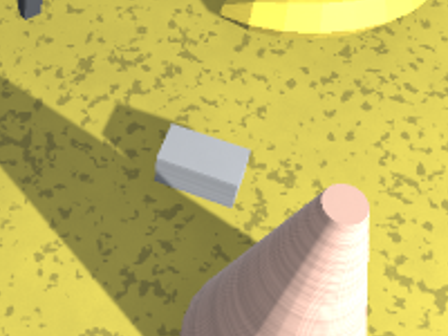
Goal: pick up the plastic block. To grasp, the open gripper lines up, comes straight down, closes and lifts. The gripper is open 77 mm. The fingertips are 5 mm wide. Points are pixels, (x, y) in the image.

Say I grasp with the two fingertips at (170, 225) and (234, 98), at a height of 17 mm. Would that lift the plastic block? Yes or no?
Yes
